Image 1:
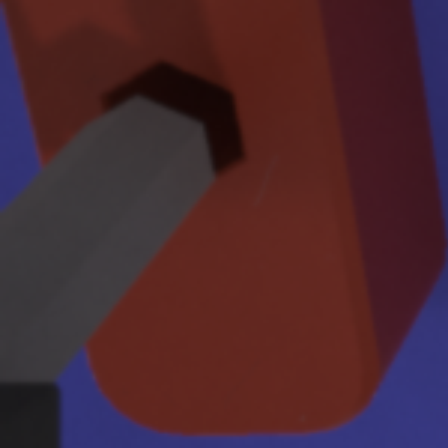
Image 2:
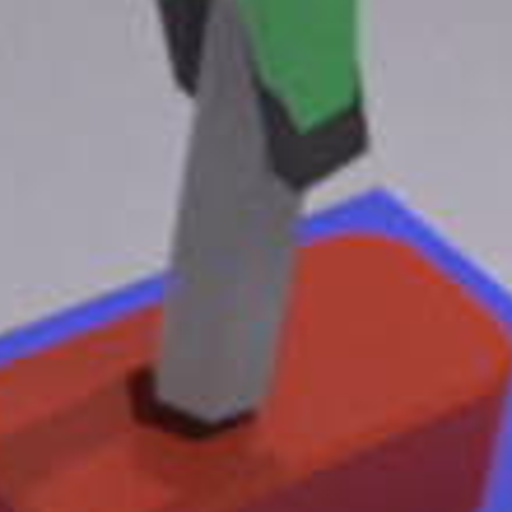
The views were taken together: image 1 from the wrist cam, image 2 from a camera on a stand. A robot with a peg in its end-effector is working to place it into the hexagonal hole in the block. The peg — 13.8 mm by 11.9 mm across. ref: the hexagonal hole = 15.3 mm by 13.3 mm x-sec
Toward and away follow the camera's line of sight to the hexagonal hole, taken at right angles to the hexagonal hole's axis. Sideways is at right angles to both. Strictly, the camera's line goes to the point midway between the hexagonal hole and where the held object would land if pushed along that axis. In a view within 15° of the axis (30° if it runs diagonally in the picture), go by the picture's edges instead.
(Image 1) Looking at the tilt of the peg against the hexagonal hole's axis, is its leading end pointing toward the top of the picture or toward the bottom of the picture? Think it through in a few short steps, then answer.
Leading end at (154, 149)
20 mm back along its center line: (35, 282)
If it were straight, that would be at (31, 270)
The difference has a component of 11.8 px toward the bottom of the picture
At about 11.37 px/mm, that's 11.8 / 11.37 = 1.0 mm
Its tail end leans asin(1.0 / 20) = 3° that way, so its leading end points toward the top of the picture
=> up
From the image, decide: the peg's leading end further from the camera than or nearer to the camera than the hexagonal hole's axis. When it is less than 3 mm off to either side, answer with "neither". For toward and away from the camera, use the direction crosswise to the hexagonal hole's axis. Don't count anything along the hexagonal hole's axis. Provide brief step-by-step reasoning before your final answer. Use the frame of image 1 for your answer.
Image 1: leading end at (154, 149), hexagonal hole at (174, 127)
Image 2: leading end at (206, 384), hexagonal hole at (189, 395)
Let g be the gap along the axis, d the offset away from image 1's camera, and s the offset downward in image 1
s ≈ 0.1 mm
In image 1 it looks 2.7 mm out along the axis: 0.66 g + 0.75 d = 2.7
In image 2 it looks 1.8 mm across the axis (right is positive): 0.99 d + 0.14 s = 1.8
Solving: g = 2.0 mm, d = 1.8 mm
=> neither
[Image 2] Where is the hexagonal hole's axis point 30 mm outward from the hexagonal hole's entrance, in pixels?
(212, 184)
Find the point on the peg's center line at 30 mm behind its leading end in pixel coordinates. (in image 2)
(246, 166)
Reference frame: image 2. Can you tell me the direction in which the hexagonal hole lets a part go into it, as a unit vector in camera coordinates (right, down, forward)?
[-0.04, 0.74, 0.67]
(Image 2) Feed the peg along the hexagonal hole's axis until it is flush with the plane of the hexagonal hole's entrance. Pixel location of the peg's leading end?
(205, 397)
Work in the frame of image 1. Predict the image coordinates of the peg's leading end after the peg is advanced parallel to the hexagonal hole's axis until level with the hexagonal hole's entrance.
(164, 138)
